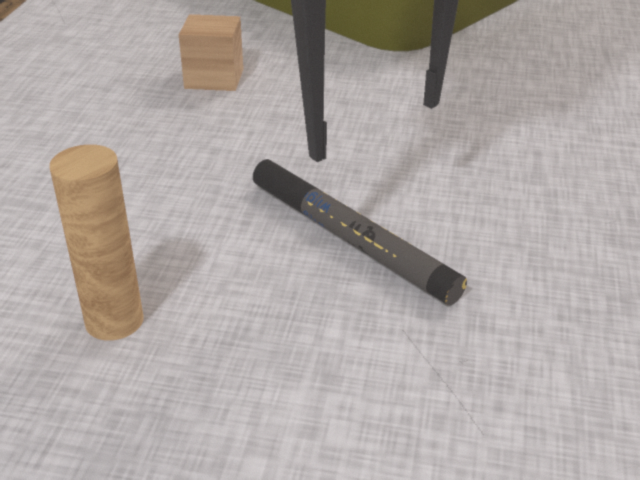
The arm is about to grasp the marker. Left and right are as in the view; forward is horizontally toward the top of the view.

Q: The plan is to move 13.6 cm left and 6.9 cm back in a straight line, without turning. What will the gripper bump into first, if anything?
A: The cylinder
